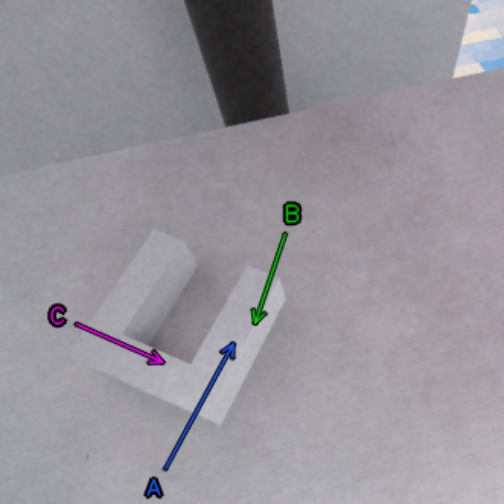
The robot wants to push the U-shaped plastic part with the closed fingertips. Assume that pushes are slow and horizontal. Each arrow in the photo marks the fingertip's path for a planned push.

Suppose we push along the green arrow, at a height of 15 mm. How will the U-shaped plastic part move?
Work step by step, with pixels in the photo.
The push goes from [285, 233] to [255, 323].
In the photo, it goes mostly down.
The center of mass is at [180, 333].
The push's line passes right of the center of mass.
Pushing down, right of the center of mass, turns it clockwise.
Answer: It slides, and turns clockwise by about 20° (seen from above).
